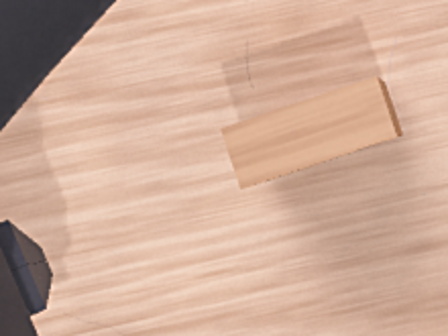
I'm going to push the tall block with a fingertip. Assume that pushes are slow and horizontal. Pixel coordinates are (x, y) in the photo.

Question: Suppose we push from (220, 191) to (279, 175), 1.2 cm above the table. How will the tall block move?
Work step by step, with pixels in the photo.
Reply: In the photo, it goes mostly right.
The center of mass is at (318, 132). Projected to the push's height, it's at (325, 131).
The push's line passes below the center of mass.
Pushing right, below the center of mass, turns it counterclockwise.
Answer: It slides, and turns counterclockwise by about 5° (seen from above).
